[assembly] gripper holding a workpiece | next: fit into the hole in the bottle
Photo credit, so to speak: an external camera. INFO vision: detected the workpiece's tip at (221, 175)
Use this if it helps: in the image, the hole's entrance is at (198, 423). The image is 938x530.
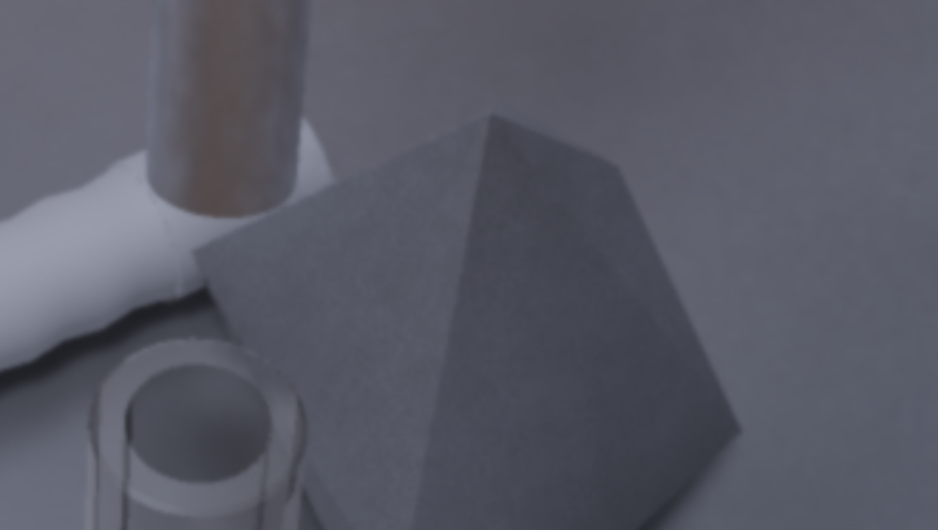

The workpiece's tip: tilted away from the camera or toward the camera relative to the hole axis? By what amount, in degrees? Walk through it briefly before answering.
Tip at (221, 175)
10 mm back along its center line: (230, 37)
If it were straight, that would be at (228, 67)
The difference has a component of 34.7 px away from the camera
At about 12.29 px/mm, that's 34.7 / 12.29 = 2.8 mm
Its back end leans asin(2.8 / 10) = 16° that way, so its tip points toward the camera
Answer: toward, 16°

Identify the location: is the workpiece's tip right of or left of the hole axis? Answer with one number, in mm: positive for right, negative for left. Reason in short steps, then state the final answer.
Tip at (221, 175), hole at (198, 423)
Gap along the axis ≈ 22.9 mm
Pushed straight in, it lands at (206, 394)
Its miss has a component of 6.0 px right
Scale that way ≈ 14.49 px/mm
Offset = 6.0 / 14.49 = 0.4 mm
Answer: 0.4

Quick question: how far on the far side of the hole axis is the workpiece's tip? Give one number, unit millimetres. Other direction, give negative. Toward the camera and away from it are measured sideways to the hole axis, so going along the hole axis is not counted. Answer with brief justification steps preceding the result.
Tip at (221, 175), hole at (198, 423)
Gap along the axis ≈ 22.9 mm
Pushed straight in, it lands at (206, 394)
Its miss has a component of 29.4 px away from the camera
Scale that way ≈ 11.67 px/mm
Offset = 29.4 / 11.67 = 2.5 mm
Answer: 2.5
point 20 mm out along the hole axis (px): (210, 236)
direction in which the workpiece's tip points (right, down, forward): [-0.06, 0.74, 0.67]
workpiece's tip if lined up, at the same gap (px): (212, 206)
